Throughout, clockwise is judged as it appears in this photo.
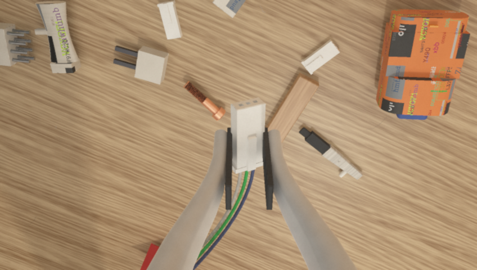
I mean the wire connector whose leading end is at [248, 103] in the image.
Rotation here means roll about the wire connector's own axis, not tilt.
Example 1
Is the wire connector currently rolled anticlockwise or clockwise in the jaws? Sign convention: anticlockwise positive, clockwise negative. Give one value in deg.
+26
